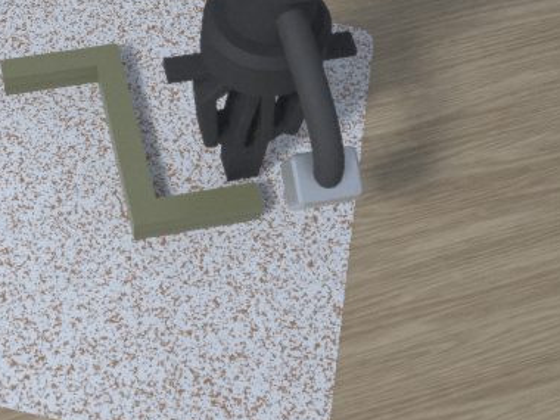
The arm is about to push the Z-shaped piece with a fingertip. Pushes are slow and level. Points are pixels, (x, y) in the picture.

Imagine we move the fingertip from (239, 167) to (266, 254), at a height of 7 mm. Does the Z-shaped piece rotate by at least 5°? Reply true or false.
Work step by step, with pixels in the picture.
In the picture, it goes mostly down.
The center of mass is at (125, 136).
The push's line passes right of the center of mass.
Pushing down, right of the center of mass, turns it clockwise.
Answer: true
